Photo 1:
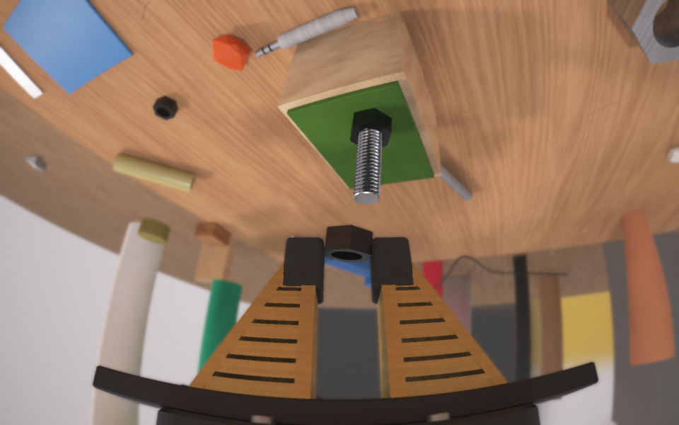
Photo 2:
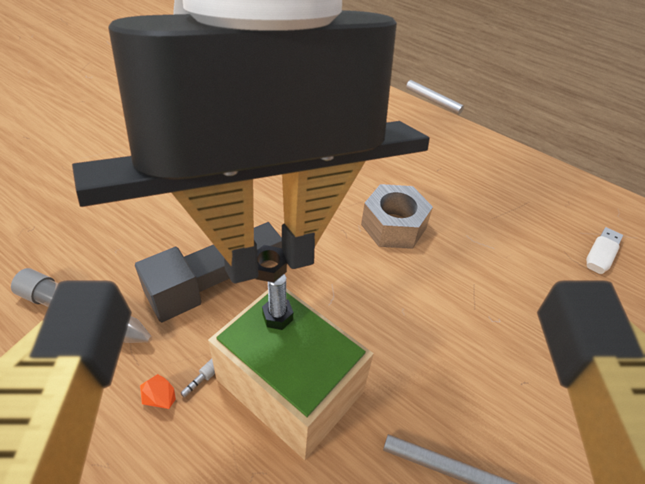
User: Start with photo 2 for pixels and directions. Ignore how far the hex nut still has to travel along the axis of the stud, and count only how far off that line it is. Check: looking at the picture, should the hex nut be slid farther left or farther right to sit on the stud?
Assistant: Farther right
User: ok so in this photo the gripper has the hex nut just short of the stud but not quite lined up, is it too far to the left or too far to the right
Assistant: too far to the left
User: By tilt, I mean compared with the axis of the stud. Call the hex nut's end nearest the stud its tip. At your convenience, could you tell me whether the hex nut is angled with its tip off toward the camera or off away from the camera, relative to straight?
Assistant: Away
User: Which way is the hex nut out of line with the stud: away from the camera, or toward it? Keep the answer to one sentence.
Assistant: It is out of line toward the camera.
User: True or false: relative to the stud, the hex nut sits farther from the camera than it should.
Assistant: False
